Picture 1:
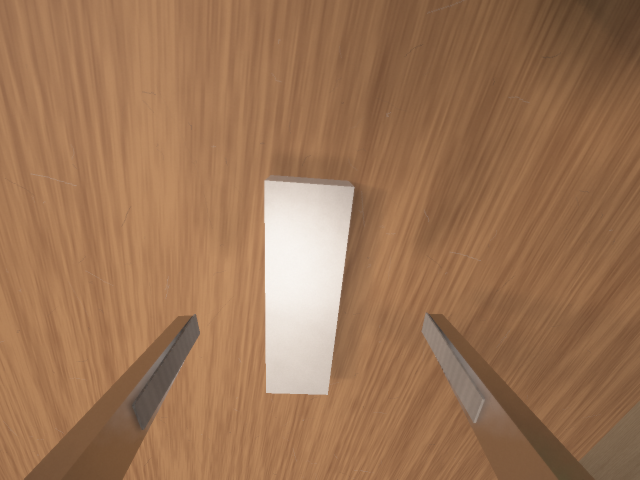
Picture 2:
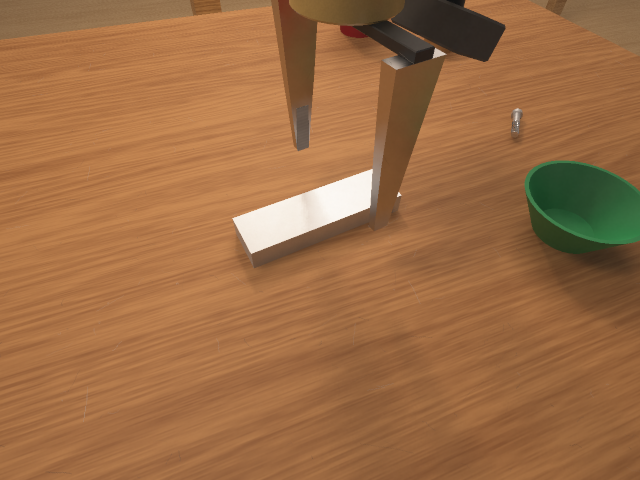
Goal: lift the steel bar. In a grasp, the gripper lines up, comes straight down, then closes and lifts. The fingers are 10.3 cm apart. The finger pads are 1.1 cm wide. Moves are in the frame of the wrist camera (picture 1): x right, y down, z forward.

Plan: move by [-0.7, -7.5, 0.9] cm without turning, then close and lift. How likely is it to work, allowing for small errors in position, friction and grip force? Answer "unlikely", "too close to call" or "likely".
unlikely

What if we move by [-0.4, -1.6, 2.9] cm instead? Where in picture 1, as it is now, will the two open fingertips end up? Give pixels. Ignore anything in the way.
[216, 278] and [395, 277]
